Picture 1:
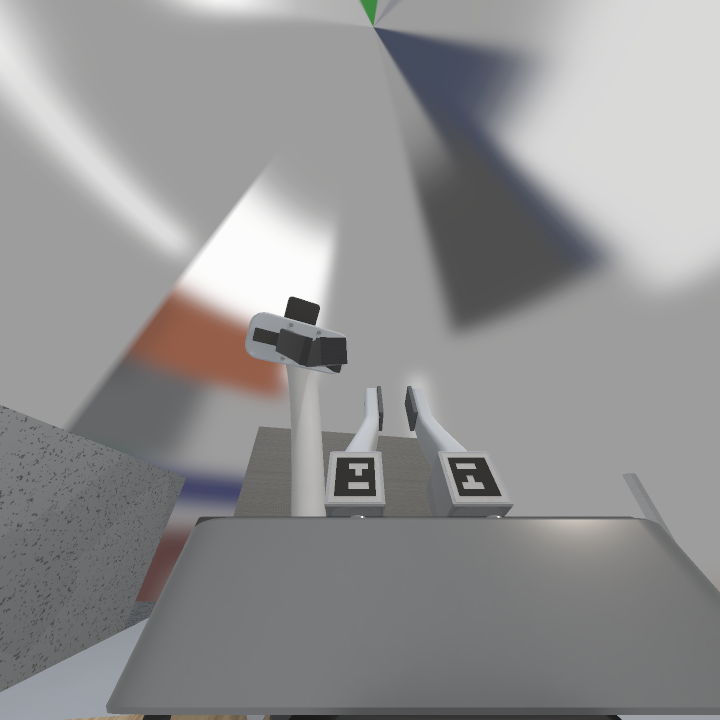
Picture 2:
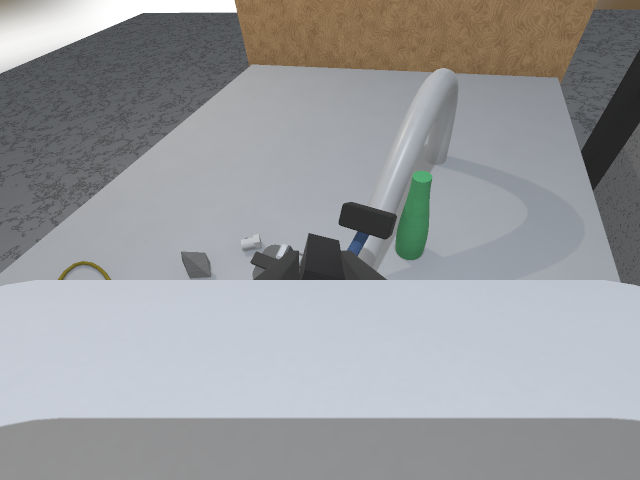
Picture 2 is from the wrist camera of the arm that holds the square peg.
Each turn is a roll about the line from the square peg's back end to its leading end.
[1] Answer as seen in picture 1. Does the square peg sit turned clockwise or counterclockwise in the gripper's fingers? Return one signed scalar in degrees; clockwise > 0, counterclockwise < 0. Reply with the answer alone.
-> -14
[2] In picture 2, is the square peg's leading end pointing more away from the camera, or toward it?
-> away
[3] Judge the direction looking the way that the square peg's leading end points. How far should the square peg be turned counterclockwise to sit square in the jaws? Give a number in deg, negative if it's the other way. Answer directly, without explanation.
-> 14
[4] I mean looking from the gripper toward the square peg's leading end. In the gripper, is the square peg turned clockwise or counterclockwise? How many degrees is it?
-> clockwise, 14°
